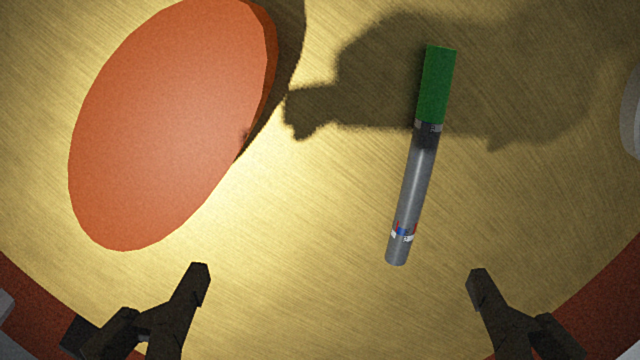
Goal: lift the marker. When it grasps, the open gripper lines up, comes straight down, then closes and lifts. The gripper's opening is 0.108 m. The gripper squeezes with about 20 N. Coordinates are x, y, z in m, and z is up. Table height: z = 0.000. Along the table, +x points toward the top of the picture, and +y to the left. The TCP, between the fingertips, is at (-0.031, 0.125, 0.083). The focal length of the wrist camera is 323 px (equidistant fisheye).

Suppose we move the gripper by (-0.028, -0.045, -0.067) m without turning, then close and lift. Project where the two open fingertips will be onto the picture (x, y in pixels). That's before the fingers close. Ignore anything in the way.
(320, 230) and (482, 232)

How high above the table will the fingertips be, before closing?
0.015 m

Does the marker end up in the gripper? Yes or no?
No

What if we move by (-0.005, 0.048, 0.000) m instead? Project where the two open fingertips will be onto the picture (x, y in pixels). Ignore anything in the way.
(120, 268) and (357, 290)

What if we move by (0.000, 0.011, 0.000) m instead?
(185, 269) and (443, 278)
